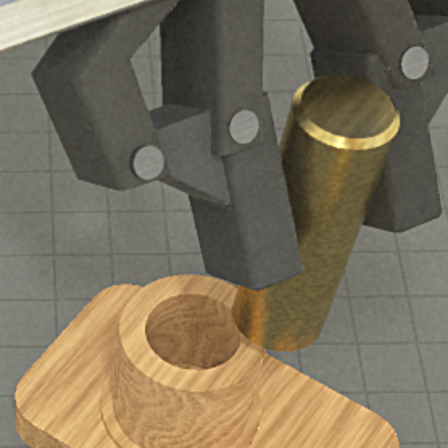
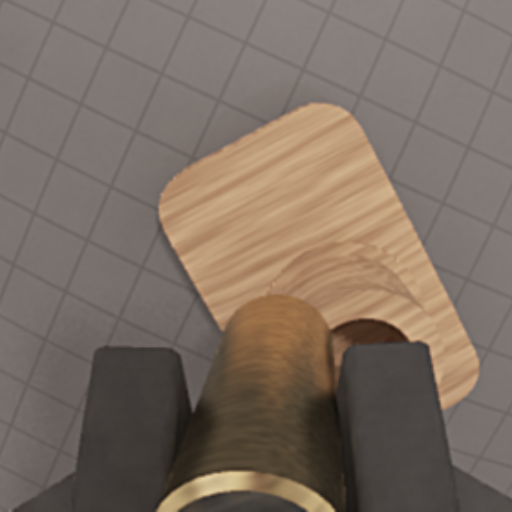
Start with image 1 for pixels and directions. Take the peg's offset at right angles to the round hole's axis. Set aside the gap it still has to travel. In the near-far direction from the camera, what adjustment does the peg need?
Move it nearer the camera.
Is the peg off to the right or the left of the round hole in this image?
The right
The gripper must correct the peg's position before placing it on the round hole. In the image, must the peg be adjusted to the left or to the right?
To the left
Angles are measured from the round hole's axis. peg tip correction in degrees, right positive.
3
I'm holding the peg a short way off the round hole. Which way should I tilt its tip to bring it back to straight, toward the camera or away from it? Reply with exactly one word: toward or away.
away
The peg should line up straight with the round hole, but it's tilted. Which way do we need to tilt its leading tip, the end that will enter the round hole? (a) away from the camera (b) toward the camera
a
